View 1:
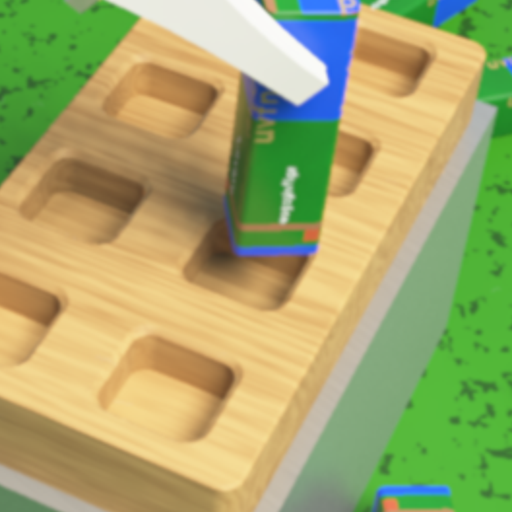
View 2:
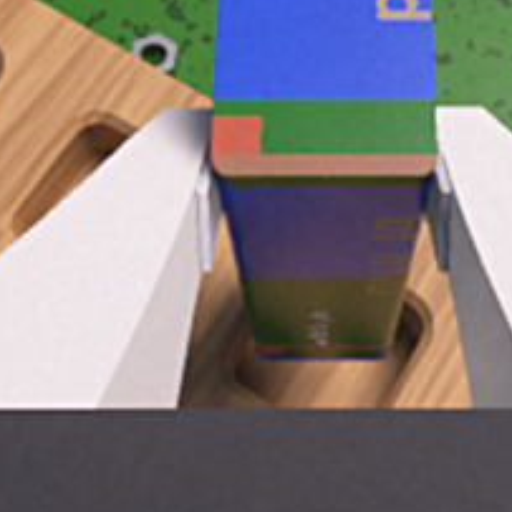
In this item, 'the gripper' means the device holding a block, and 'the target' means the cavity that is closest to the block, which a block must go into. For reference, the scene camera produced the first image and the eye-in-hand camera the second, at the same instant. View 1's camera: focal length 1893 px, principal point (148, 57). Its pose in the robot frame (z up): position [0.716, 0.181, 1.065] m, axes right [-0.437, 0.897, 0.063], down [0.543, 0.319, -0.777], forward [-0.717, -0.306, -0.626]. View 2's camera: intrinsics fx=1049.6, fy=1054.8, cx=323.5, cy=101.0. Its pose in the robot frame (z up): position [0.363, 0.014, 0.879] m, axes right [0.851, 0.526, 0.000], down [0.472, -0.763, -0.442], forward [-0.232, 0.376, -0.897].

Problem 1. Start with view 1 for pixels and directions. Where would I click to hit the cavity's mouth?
(247, 258)
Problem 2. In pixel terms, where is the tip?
(270, 224)
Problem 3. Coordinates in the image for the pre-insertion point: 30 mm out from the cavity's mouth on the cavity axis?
(257, 182)
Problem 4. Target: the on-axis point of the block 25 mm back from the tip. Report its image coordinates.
(280, 159)
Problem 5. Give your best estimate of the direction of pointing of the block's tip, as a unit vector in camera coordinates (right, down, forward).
[-0.07, 0.78, 0.63]
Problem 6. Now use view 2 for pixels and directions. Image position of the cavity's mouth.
(326, 341)
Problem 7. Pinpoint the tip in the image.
(322, 293)
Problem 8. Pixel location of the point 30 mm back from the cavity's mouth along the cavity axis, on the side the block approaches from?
(326, 298)
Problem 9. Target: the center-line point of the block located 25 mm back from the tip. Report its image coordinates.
(323, 250)
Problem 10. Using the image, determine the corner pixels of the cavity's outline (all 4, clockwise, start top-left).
(301, 236), (434, 315), (353, 456), (215, 367)
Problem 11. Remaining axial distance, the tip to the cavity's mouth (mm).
13.0 mm
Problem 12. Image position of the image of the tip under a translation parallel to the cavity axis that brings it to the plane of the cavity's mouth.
(322, 312)
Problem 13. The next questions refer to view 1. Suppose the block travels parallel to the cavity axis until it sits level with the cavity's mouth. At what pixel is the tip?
(265, 256)
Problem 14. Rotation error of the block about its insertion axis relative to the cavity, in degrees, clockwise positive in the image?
-32
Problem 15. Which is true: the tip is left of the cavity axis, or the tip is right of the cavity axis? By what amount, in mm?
5.4 mm right
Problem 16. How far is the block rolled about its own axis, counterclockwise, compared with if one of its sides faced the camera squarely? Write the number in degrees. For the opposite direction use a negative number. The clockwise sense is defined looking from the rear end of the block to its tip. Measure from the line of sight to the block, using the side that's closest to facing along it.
14
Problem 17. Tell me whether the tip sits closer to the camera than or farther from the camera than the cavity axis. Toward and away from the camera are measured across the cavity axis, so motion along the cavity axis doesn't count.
farther
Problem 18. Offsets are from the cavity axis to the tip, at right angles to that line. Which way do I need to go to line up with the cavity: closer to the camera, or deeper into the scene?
Closer to the camera.
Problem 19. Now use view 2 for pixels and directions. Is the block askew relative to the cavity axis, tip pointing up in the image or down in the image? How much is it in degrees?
0 deg
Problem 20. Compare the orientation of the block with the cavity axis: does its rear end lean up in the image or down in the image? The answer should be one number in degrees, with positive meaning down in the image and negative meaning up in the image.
0
